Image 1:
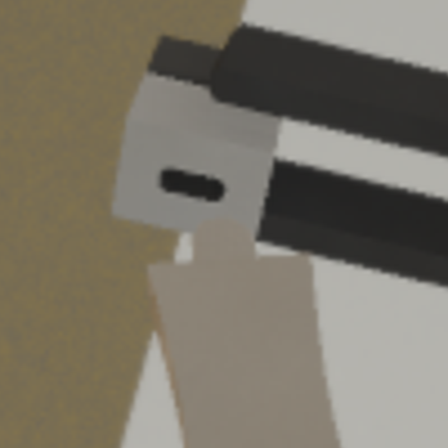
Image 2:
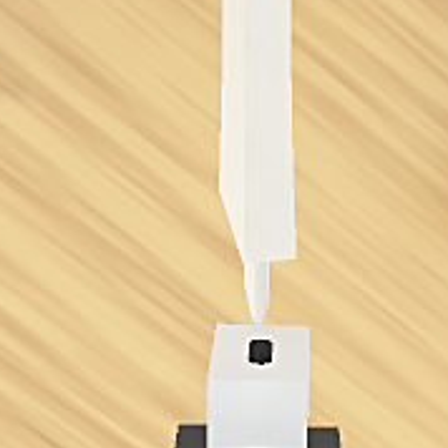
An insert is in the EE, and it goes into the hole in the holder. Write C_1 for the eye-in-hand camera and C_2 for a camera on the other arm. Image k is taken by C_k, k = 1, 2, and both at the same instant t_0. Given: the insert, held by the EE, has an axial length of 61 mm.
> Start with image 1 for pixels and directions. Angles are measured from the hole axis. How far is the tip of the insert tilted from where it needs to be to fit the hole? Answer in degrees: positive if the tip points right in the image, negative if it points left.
-12°
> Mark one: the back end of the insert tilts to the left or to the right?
right
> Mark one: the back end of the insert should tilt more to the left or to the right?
left
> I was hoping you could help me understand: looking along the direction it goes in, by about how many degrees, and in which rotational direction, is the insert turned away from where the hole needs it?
13° counterclockwise
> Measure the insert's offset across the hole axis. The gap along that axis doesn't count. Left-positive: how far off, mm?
-3 mm
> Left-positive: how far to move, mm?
3 mm
